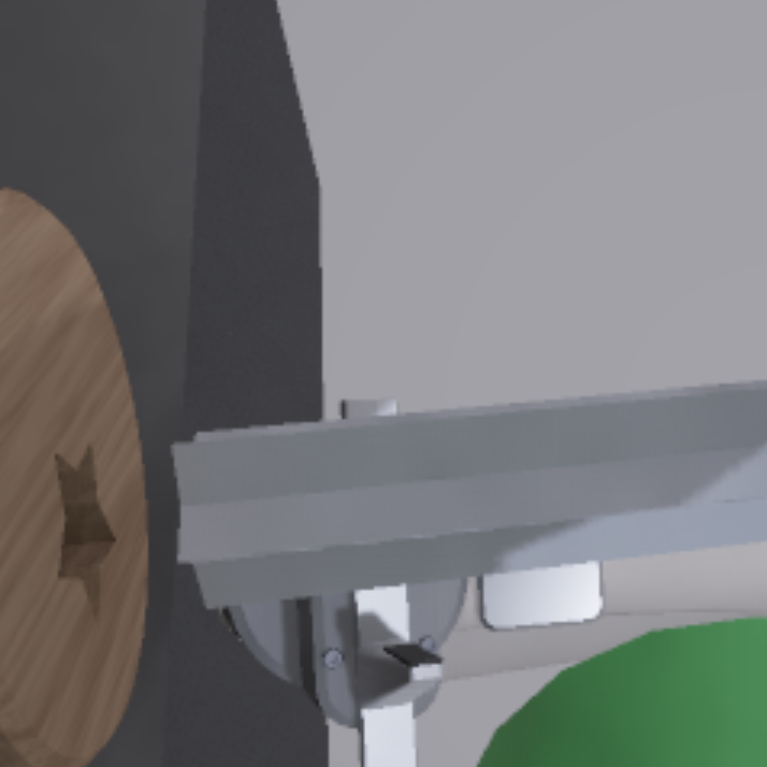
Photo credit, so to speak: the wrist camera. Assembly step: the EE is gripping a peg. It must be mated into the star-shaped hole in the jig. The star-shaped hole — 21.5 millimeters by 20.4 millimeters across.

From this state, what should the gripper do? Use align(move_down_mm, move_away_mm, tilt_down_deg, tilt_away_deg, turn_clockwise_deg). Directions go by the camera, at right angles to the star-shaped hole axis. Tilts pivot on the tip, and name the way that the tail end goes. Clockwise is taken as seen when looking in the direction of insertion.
align(0.0, 0.0, 0, 0, 0)
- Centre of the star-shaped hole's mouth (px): (84,526)
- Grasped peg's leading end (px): (194,515)
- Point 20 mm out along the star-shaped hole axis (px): (277,506)
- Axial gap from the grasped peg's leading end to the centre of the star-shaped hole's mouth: 11.2 mm
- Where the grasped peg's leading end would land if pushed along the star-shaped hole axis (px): (84,526)
